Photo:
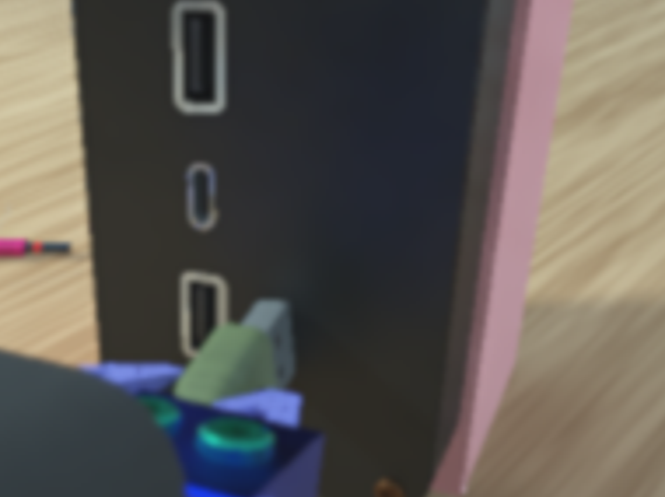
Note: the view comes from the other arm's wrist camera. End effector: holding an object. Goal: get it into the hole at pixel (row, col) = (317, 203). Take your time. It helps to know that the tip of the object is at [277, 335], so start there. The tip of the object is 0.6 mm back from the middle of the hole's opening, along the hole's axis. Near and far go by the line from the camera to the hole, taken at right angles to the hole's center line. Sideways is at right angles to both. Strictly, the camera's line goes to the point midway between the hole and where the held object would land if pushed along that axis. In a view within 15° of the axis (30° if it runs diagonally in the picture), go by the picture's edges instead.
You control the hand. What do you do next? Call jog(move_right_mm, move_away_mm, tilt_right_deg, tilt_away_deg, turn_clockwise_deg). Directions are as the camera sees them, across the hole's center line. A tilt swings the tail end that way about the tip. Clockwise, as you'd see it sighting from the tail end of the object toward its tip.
jog(-10.1, 6.5, -3, -2, 5)

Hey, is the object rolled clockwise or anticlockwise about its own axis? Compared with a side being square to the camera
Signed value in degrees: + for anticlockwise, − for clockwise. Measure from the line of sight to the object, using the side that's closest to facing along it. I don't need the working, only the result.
32.5

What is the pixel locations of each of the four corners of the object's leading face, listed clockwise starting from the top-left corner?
[258, 299], [288, 301], [295, 371], [266, 368]

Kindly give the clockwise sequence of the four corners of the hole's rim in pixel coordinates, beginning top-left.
[187, 278], [218, 283], [219, 356], [189, 350]

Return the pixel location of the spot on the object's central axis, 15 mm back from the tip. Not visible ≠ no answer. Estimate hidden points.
[241, 390]

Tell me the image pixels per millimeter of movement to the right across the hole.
6.5

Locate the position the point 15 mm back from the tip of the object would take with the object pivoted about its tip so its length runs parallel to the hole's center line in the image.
[238, 384]

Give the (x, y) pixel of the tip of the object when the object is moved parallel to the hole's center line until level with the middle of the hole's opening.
[278, 334]
